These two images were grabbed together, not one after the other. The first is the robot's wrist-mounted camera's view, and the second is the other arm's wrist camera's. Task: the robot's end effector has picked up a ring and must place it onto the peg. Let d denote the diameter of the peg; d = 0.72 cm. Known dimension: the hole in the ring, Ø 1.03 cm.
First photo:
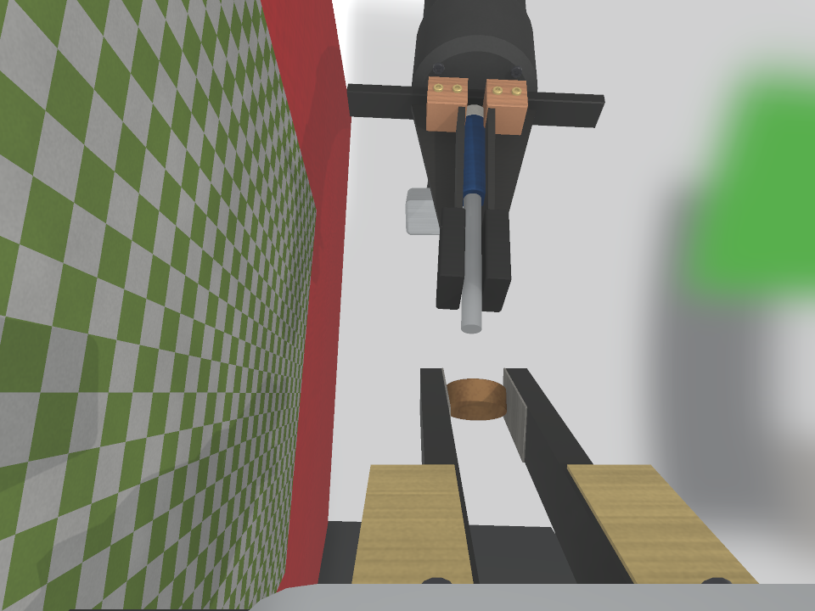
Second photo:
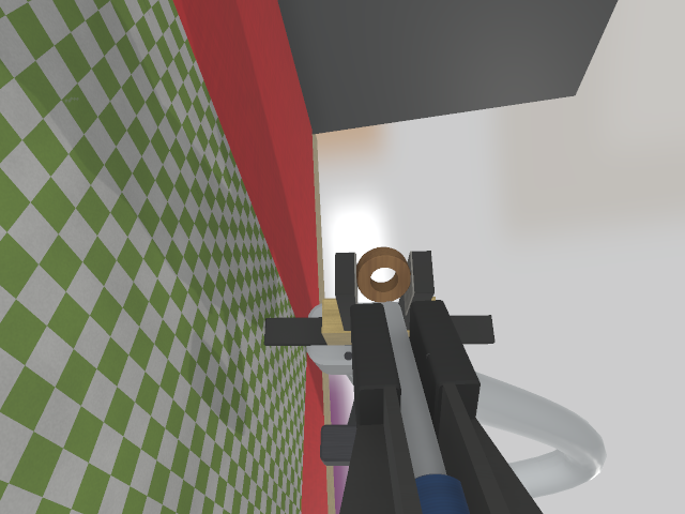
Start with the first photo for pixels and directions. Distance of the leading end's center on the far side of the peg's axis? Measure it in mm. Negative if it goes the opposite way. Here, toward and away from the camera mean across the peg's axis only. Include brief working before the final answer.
The first photo: leading end at x=474, y=389, peg at x=471, y=329
The second photo: leading end at x=384, y=280, peg at x=389, y=310
Let g be the gap along the axis, d the offset away from the first photo's camera, and s the offset to the right in the first photo
s ≈ 1.3 mm
In the first photo it looks 19.4 mm out along the axis: 0.89 g + 0.45 d = 19.4
In the second photo it looks 11.2 mm out along the axis: 0.57 g + 0.78 d - 0.24 s = 11.2
Solving: g = 22.7 mm, d = -1.9 mm
So: -1.9
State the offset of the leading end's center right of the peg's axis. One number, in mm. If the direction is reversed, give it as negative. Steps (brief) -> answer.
Leading end at x=474, y=389, peg at x=471, y=329
Gap along the axis ≈ 22.8 mm
Pushed straight on, it lands at x=475, y=326
Its miss has a component of 3.8 px right
Scale that way ≈ 2.9 px/mm
Offset = 3.8 / 2.9 = 1.3 mm
So: 1.3
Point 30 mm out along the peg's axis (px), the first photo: x=470, y=412
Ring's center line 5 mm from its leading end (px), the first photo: x=474, y=404
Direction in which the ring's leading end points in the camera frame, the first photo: [0.07, -0.87, 0.49]
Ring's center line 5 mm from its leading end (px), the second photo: x=382, y=273
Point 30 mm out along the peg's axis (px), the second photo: x=379, y=265
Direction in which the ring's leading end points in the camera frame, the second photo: [0.03, 0.45, -0.89]
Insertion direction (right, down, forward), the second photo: [0.03, 0.45, -0.89]
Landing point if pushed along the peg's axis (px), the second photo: x=392, y=316
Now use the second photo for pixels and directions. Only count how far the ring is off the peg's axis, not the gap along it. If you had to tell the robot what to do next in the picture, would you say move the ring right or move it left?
I'd say move it left.
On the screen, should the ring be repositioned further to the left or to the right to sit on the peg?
It should be repositioned further to the left.
